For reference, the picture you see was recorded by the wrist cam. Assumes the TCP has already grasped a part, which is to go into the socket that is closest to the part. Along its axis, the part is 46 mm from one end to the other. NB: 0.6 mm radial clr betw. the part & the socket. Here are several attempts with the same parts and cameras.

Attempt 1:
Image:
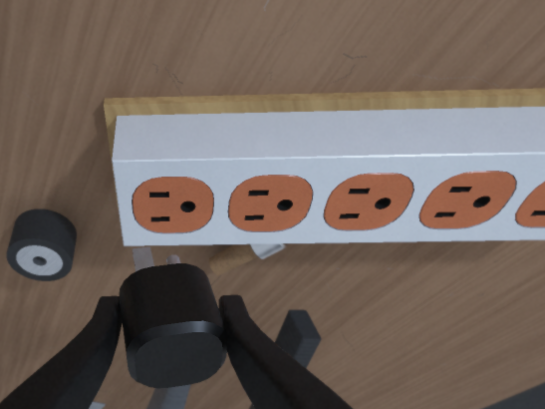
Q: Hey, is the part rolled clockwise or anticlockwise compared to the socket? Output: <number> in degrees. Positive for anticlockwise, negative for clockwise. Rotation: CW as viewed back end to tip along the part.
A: 0
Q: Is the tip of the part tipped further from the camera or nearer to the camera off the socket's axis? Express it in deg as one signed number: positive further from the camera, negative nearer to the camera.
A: 9
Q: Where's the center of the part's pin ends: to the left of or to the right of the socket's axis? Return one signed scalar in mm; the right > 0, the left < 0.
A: -6.1
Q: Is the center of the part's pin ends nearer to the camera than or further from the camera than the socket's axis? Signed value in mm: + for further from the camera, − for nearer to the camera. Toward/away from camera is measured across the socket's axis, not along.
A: 1.1
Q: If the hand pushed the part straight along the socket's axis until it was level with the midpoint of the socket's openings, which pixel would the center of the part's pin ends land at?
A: (157, 209)

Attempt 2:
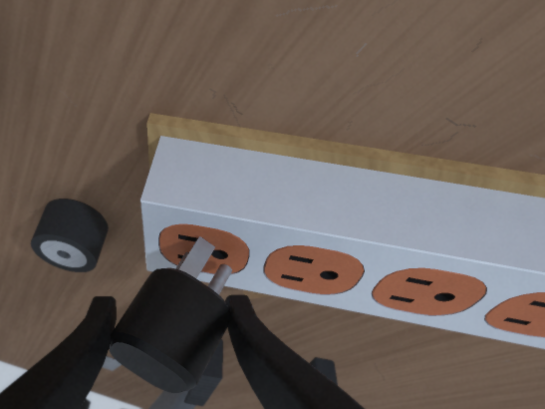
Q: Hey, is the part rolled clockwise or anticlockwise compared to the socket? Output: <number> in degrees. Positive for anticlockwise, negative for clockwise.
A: -20
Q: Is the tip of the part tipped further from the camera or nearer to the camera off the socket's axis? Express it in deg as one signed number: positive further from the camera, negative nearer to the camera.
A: 2
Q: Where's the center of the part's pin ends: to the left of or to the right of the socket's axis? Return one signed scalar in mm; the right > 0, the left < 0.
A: 3.7
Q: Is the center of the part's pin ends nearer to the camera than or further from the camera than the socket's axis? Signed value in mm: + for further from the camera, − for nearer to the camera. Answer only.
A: -1.3
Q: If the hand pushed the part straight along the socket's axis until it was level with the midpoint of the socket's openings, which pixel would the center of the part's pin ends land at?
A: (213, 251)

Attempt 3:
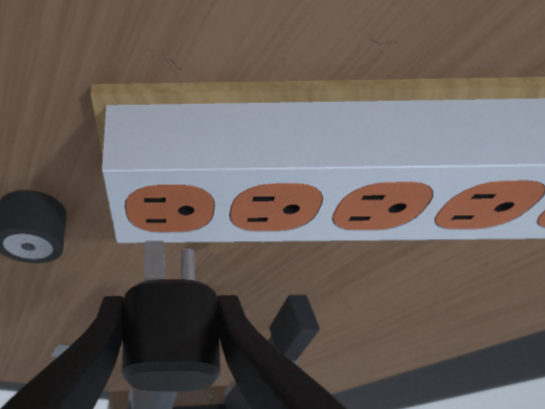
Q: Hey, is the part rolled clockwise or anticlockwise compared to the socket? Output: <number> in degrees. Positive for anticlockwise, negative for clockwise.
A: 0
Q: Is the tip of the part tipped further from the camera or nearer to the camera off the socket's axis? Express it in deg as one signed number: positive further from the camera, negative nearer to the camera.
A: 0
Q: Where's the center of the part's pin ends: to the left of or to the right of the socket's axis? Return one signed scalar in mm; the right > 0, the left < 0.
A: 0.0
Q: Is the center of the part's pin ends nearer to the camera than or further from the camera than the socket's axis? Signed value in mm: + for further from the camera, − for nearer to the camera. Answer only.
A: 0.0
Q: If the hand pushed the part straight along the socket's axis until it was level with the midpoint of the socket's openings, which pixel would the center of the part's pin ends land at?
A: (169, 210)

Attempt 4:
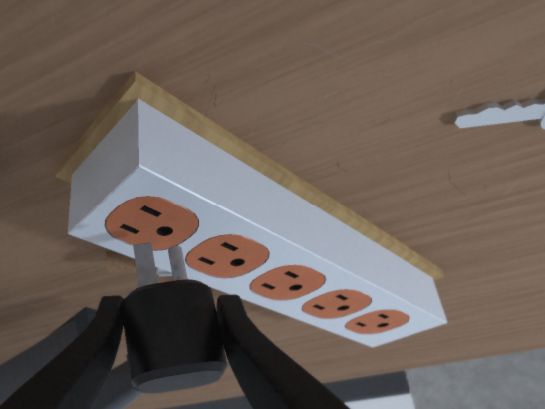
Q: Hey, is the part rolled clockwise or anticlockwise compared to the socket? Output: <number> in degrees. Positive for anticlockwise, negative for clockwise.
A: 39
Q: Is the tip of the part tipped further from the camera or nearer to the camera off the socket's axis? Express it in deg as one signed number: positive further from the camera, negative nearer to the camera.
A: -6
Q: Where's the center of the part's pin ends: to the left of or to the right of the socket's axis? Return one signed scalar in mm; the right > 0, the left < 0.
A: 1.8
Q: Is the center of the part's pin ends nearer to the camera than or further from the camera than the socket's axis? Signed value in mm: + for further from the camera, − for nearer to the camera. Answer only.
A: -0.4
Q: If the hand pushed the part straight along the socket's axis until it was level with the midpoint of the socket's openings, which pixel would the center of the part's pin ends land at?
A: (157, 225)

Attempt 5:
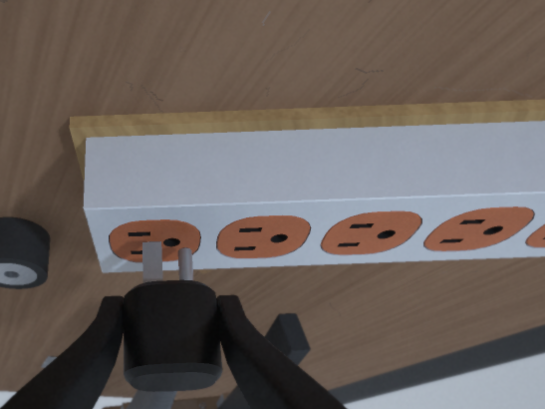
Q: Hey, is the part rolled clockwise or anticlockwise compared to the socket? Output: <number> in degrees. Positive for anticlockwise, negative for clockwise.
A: 0
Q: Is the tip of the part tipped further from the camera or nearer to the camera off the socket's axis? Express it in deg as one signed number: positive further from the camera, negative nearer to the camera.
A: 0
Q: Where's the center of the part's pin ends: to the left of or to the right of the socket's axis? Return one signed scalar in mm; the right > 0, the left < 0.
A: 4.2
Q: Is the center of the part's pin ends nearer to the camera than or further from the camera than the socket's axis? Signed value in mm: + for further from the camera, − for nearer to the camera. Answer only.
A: -1.6
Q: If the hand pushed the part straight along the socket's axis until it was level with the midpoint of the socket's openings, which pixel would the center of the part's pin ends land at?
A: (167, 240)

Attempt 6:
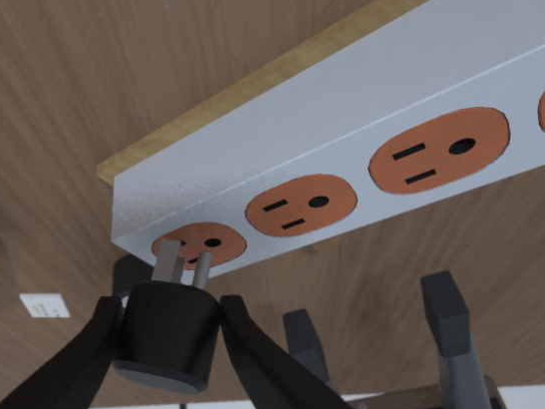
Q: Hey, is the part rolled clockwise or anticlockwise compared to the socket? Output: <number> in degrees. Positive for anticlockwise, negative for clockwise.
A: -29
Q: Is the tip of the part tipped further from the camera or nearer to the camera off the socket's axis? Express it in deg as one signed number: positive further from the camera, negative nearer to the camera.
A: -4
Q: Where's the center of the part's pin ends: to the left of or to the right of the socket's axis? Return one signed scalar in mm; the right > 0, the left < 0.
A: -3.4
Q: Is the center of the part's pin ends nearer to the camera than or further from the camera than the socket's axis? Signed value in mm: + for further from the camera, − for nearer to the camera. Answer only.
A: -4.7
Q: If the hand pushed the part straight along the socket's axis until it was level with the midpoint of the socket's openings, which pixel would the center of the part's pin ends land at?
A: (188, 241)
